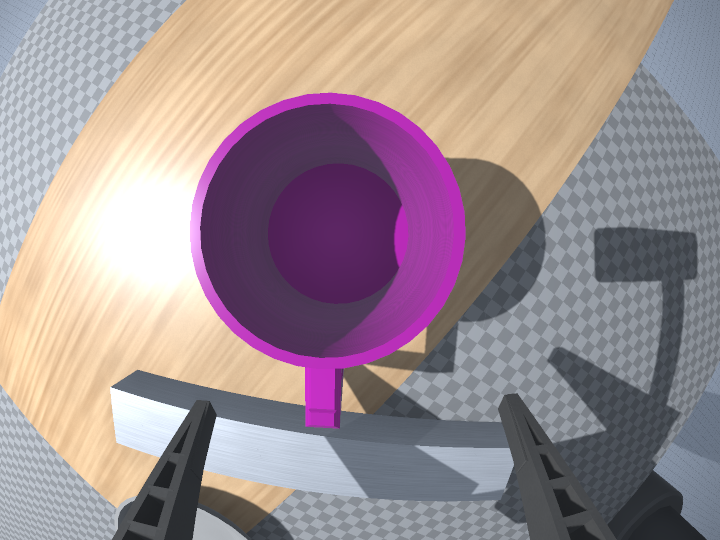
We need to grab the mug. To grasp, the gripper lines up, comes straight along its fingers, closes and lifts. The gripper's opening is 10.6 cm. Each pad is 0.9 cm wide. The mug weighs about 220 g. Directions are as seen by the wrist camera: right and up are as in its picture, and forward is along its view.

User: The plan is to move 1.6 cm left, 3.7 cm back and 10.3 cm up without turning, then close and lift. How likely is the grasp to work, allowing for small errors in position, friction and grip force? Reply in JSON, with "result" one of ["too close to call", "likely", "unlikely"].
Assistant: {"result": "unlikely"}
